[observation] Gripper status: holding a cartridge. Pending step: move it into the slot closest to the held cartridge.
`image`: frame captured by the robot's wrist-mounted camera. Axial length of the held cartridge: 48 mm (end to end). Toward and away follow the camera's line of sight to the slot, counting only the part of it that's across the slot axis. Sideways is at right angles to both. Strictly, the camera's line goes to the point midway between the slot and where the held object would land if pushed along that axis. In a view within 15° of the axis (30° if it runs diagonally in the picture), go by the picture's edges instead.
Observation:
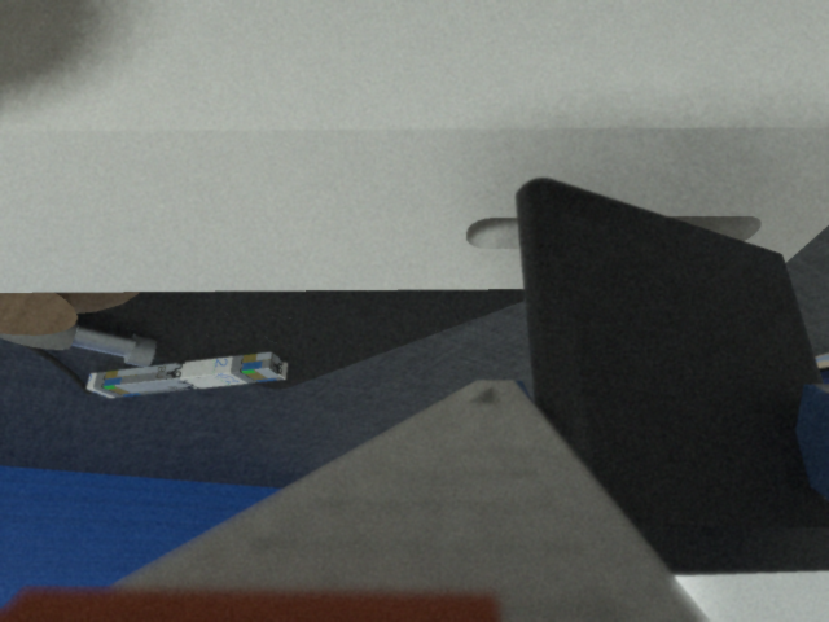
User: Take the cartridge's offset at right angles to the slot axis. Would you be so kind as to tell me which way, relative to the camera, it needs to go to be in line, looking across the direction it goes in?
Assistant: Away from the camera
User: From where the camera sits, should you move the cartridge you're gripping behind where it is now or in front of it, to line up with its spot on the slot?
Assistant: Behind
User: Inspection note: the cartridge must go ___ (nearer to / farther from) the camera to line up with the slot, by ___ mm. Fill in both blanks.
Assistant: Farther from, 16.6 mm
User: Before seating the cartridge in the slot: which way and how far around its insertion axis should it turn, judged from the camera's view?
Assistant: counterclockwise 25°
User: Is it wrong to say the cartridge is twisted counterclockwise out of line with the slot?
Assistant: Yes
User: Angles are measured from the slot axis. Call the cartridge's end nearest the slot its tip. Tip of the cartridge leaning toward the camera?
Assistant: Yes
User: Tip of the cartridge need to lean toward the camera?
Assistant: No
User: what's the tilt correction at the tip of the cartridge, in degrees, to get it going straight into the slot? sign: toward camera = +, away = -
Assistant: -2°
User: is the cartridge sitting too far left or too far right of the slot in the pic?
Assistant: too far right
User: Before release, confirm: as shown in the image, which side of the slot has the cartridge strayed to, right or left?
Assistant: Right
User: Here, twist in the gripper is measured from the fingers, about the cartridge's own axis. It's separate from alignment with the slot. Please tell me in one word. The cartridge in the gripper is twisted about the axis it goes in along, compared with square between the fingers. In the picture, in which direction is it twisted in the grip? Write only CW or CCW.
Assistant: CW
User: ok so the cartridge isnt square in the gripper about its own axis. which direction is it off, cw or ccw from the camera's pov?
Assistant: cw
